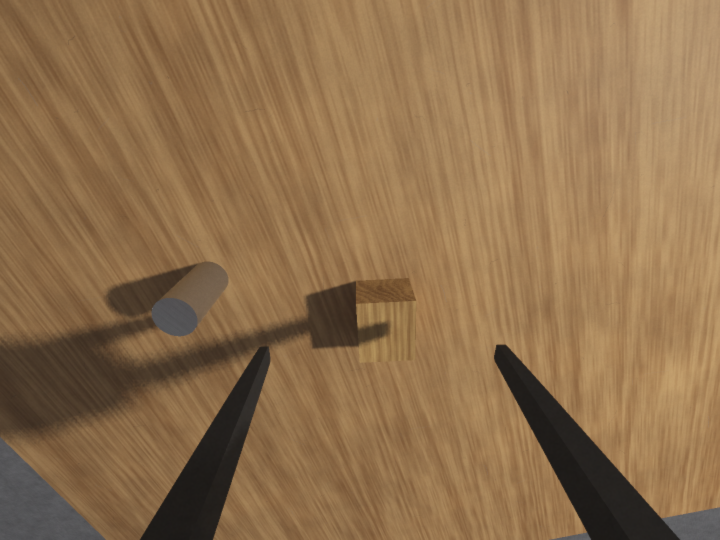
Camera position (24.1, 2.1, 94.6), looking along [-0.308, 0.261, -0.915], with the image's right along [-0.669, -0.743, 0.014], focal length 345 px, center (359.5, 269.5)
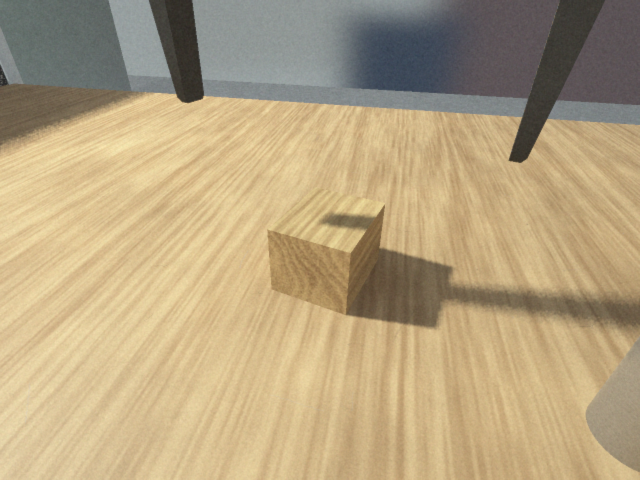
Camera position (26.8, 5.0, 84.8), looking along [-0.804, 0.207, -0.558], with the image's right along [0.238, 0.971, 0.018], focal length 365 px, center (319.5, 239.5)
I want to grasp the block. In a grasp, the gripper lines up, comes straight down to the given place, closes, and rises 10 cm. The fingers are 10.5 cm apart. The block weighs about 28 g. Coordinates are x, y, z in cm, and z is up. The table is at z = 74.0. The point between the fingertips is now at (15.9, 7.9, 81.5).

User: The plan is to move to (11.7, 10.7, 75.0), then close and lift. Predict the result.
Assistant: The fingers miss it, and close on air.

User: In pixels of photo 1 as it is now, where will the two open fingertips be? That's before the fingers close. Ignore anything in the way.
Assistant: (307, 354) and (458, 352)

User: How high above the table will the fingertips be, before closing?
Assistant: 1.0 cm

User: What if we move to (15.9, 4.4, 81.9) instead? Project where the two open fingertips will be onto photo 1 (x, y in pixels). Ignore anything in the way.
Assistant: (323, 313) and (567, 311)

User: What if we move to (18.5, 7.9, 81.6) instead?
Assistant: (224, 318) and (463, 316)

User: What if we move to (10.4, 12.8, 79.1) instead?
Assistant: (291, 426) and (461, 424)

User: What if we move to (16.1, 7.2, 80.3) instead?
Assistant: (280, 326) and (494, 324)
